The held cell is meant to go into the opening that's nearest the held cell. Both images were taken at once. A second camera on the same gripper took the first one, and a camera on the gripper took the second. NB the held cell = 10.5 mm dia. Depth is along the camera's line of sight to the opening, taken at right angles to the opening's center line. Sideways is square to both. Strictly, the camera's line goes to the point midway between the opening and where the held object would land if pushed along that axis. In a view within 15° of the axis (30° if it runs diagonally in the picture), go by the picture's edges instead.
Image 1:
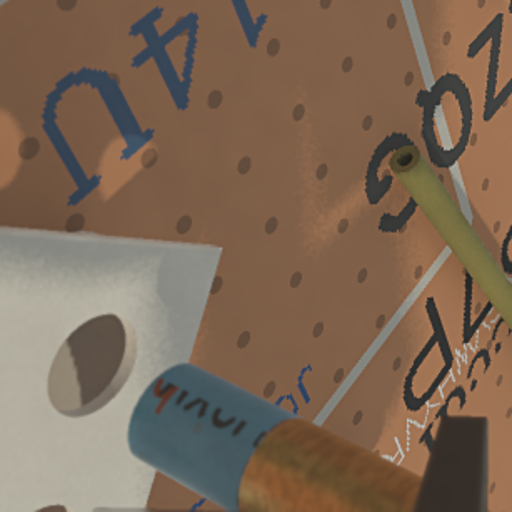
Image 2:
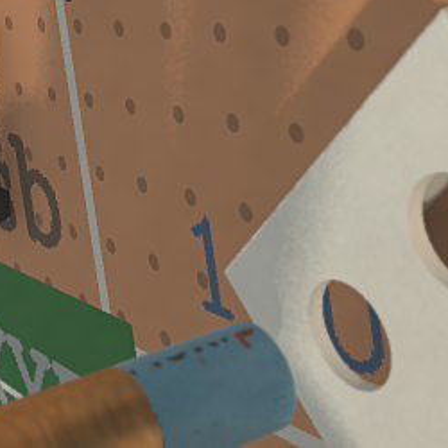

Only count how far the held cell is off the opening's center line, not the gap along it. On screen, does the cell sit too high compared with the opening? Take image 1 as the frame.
No
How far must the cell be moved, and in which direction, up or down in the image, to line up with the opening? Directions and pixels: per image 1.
0.9 mm up
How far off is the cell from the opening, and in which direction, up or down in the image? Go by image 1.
0.9 mm down
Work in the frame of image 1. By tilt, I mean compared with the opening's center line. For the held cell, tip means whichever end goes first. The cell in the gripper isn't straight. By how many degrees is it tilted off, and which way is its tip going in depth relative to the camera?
2°, tip toward the camera
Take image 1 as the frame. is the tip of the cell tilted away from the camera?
no
